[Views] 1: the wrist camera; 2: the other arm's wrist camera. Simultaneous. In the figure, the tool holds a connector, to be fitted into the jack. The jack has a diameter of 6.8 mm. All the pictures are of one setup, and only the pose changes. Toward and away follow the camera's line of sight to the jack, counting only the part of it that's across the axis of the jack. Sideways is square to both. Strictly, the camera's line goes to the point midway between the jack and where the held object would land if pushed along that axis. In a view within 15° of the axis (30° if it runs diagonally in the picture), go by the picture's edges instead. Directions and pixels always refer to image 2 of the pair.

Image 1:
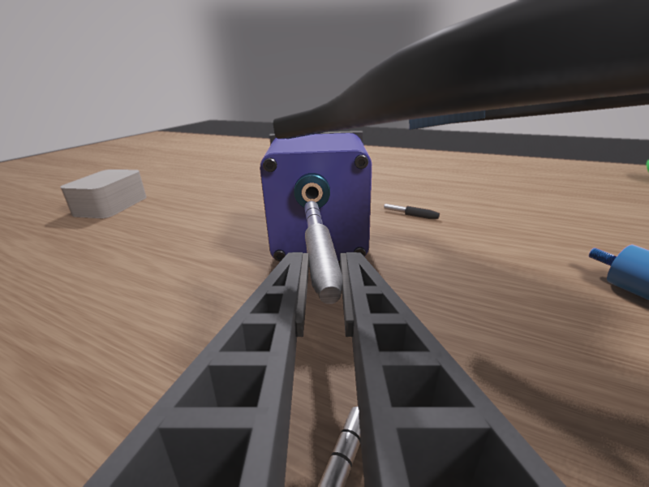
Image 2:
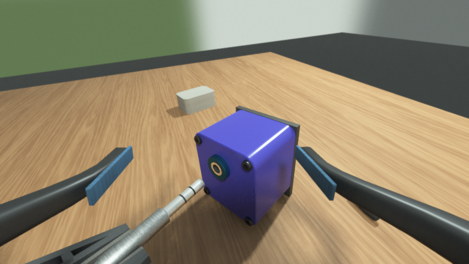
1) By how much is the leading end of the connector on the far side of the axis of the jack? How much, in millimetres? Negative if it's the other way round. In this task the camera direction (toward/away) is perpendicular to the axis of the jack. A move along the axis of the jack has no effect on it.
2

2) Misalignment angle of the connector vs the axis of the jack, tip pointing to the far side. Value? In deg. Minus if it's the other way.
4
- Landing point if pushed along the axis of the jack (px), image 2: (216, 171)
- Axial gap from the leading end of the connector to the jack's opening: 13 mm

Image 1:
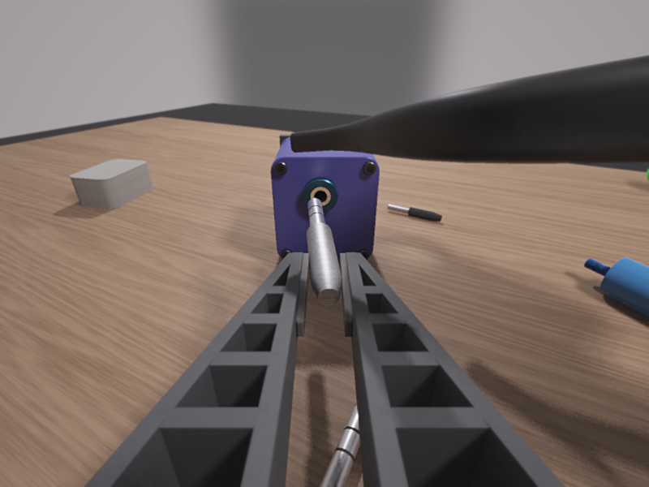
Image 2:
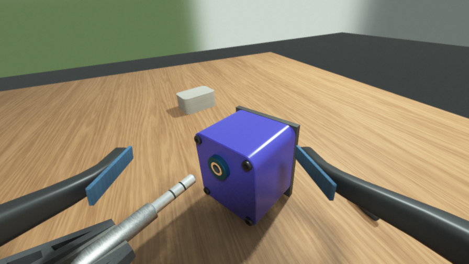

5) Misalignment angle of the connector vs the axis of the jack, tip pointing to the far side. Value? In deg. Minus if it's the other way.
4
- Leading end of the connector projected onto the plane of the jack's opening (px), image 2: (213, 163)
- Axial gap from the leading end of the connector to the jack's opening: 17 mm

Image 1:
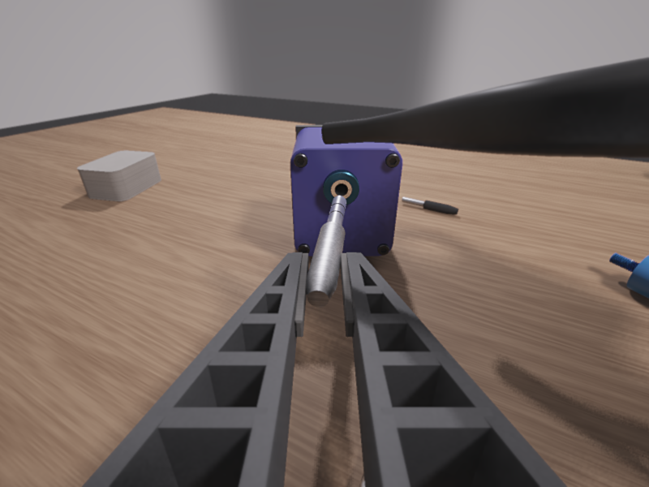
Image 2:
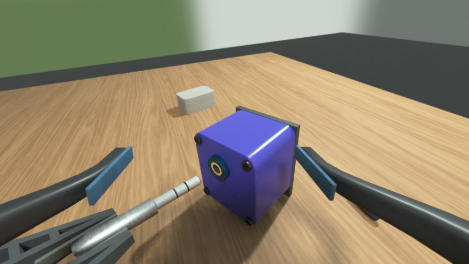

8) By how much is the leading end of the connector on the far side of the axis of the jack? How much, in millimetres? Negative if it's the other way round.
1

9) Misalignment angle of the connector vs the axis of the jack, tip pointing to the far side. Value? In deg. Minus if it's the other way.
-5
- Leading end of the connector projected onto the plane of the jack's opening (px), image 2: (214, 168)
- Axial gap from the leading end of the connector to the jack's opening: 14 mm

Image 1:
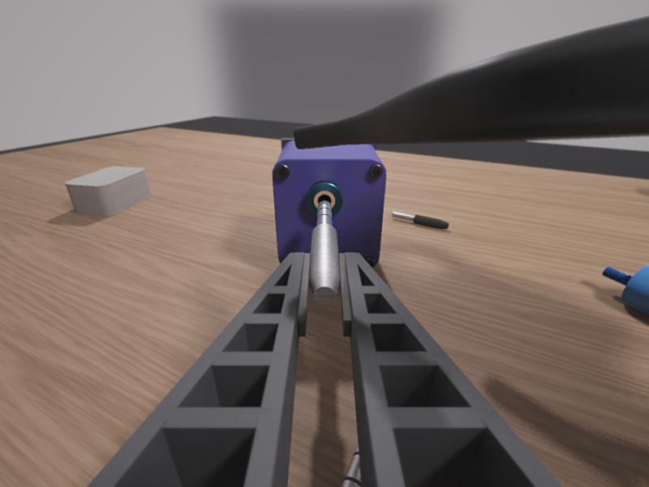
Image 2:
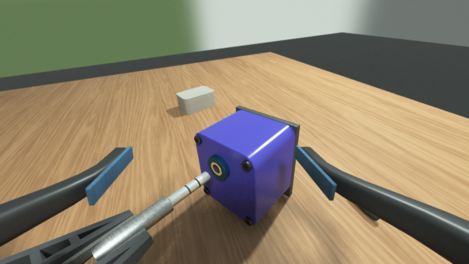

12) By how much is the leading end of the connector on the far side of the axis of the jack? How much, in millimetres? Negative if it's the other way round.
0

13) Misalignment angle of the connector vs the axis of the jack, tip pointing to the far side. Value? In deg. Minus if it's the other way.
0
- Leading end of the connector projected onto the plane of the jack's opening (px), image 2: (216, 168)
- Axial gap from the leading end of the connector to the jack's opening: 7 mm

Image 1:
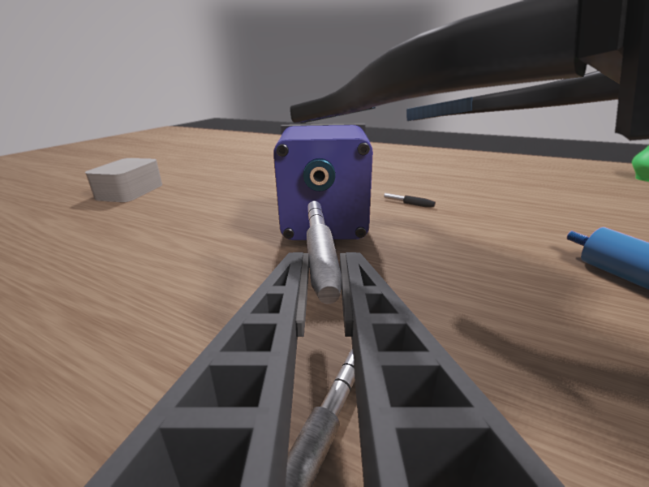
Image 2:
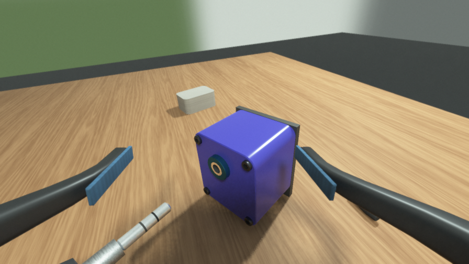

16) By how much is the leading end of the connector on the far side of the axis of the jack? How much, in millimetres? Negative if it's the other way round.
4

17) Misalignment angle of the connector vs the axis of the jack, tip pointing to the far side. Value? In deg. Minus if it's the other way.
3
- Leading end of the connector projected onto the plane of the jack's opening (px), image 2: (214, 171)
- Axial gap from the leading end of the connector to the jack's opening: 37 mm

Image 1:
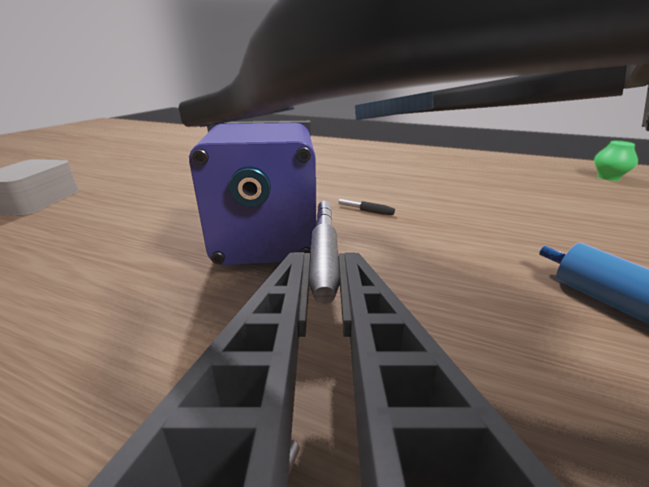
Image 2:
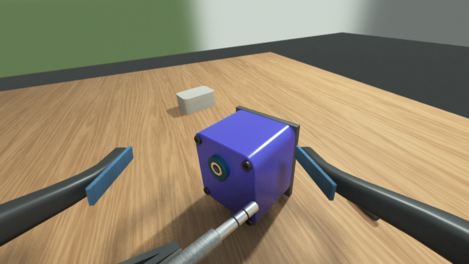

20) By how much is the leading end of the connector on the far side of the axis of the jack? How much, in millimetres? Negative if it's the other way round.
-11

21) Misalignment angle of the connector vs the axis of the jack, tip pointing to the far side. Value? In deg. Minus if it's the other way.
-2
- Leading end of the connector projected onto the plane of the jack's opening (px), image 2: (256, 204)
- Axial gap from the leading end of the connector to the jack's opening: 0 mm
